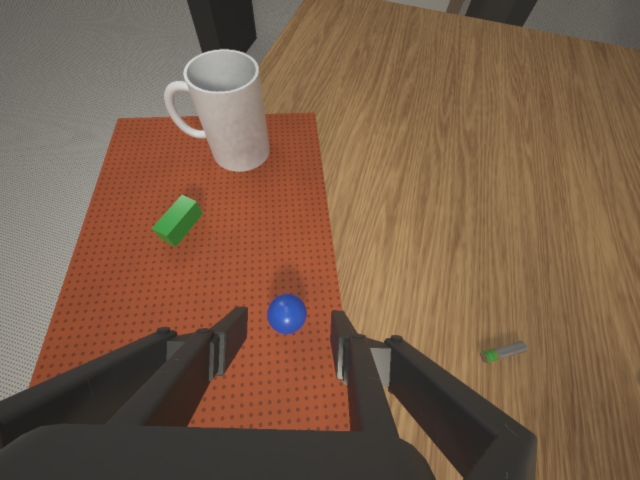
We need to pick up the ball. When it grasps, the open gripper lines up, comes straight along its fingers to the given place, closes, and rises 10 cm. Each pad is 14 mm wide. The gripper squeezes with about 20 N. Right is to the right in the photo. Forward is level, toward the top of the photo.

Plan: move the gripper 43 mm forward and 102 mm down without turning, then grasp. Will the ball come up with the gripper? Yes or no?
No

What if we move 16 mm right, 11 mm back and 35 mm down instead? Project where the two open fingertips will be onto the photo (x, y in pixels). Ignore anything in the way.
(280, 354) and (351, 356)

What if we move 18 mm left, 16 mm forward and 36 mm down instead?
(232, 310) and (298, 312)

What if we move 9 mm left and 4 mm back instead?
(229, 329) and (313, 332)

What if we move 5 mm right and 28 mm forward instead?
(261, 273) and (337, 276)
